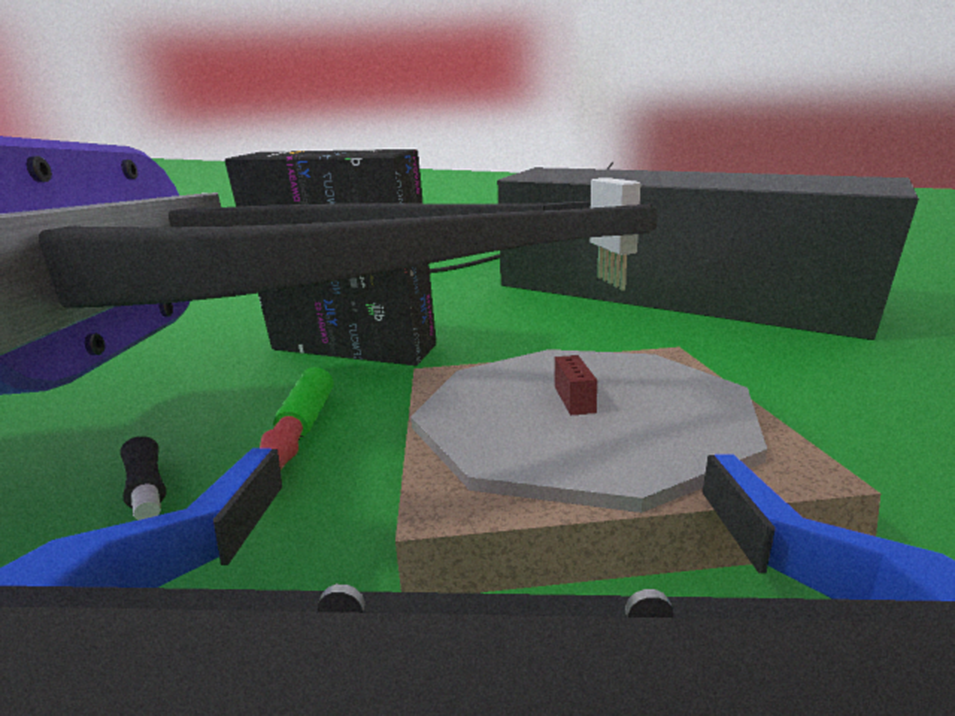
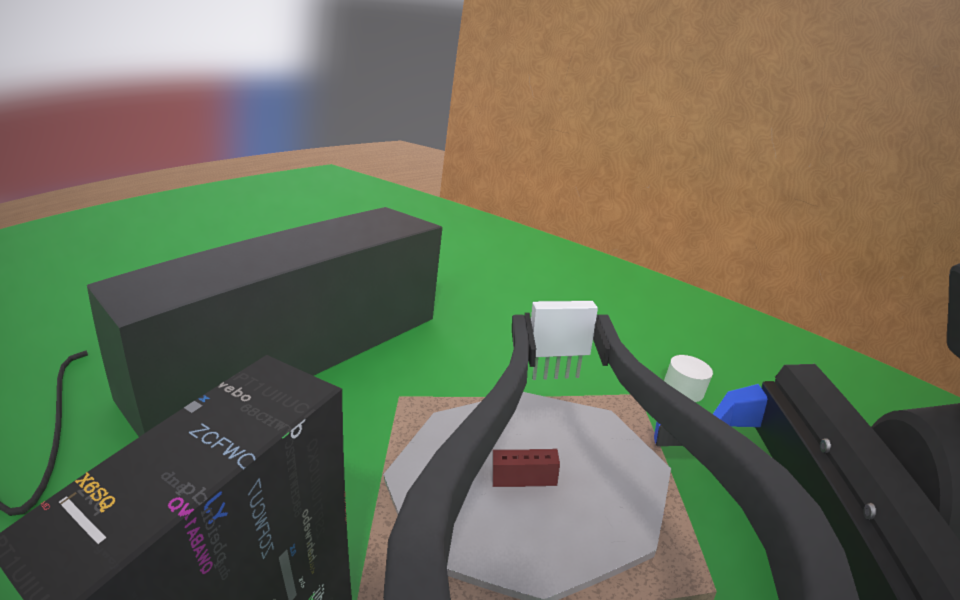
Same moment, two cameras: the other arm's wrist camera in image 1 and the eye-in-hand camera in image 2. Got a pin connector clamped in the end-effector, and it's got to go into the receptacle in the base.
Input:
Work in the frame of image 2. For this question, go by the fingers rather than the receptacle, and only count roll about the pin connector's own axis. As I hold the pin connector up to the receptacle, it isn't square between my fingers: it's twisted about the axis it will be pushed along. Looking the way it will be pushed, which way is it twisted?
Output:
Counterclockwise
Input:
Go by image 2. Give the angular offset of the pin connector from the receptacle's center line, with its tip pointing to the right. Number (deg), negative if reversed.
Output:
-2
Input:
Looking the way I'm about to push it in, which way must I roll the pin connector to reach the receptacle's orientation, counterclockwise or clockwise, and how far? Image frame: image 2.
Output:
Clockwise, 7°.
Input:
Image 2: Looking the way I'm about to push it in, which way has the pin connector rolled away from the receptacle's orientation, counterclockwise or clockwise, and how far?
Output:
Counterclockwise, 7°.
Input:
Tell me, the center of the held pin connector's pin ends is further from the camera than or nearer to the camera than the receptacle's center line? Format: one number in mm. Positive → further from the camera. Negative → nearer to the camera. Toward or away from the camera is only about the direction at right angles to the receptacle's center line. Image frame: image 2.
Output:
+8.7
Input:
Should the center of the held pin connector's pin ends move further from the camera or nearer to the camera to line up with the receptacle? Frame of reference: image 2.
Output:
nearer
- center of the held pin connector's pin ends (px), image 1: [610, 283]
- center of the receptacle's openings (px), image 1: [574, 367]
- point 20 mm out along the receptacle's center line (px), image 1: [574, 300]
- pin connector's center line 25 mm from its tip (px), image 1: [614, 182]
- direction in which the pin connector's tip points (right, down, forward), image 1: [0.06, 0.92, 0.39]
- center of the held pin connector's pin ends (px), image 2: [555, 378]
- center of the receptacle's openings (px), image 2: [526, 456]
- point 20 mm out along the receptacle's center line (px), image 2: [529, 408]
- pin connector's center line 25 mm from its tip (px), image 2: [565, 305]
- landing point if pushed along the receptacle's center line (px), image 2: [549, 441]
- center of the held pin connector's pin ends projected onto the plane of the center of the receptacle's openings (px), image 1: [608, 375]
